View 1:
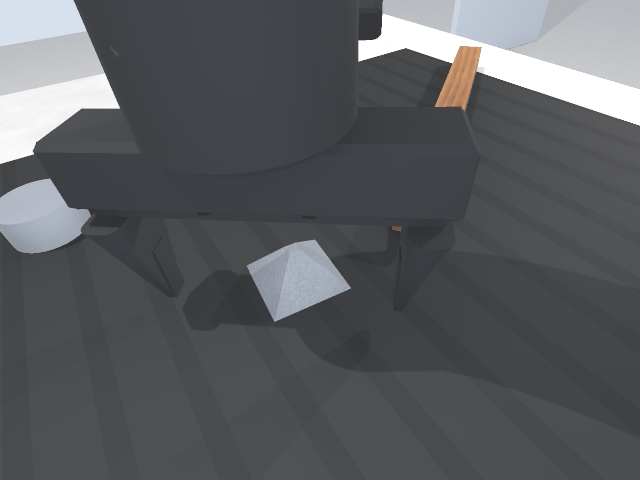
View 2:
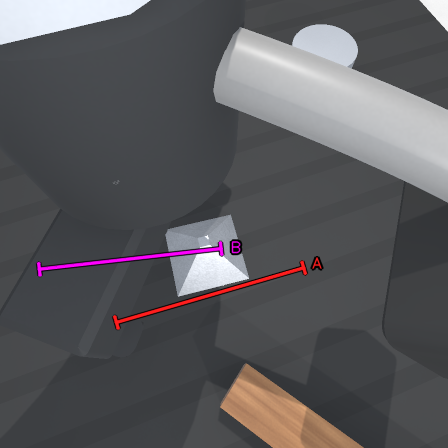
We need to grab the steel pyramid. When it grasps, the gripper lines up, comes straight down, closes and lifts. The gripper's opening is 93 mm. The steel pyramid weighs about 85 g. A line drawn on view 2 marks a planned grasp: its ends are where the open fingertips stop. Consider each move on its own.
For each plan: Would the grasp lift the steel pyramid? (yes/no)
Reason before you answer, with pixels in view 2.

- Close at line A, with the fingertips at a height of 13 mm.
Open fingertips: [116, 322] and [303, 267]
Way in: clear.
Between the pads: nothing. They close 13 mm to the side of it.
Answer: no

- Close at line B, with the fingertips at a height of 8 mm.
Open fingertips: [39, 269] and [221, 248]
Way in: a finger hits the steel pyramid at [222, 253].
Answer: no
